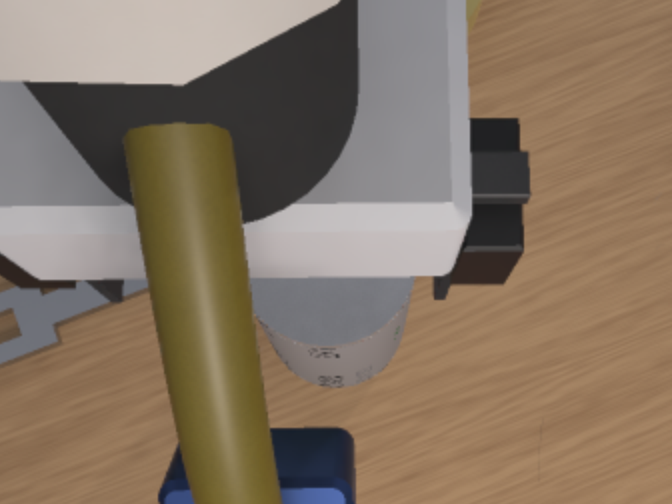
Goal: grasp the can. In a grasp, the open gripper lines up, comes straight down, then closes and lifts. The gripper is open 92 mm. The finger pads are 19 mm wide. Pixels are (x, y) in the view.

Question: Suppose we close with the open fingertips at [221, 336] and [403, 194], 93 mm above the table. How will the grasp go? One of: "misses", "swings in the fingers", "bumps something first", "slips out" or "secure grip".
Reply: secure grip
